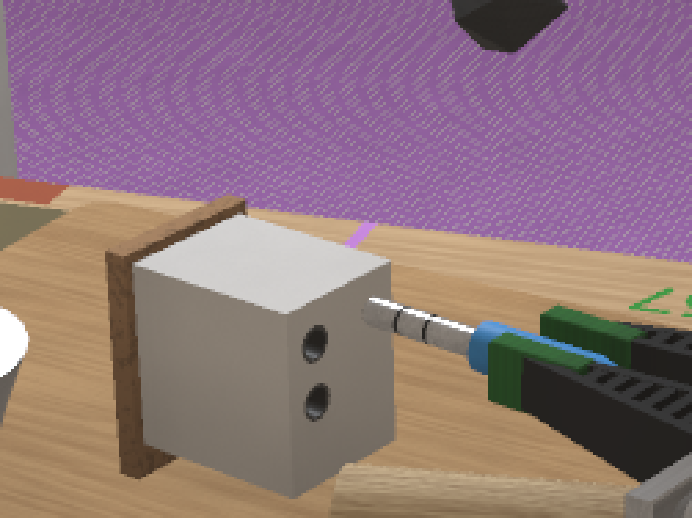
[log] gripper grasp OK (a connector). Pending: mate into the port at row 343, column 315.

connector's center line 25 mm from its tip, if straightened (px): (464, 340)
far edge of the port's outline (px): (323, 346)
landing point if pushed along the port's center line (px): (333, 298)
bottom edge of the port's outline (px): (310, 358)
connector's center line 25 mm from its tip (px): (464, 340)
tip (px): (369, 309)
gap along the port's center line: 10 mm
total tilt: 0.0°
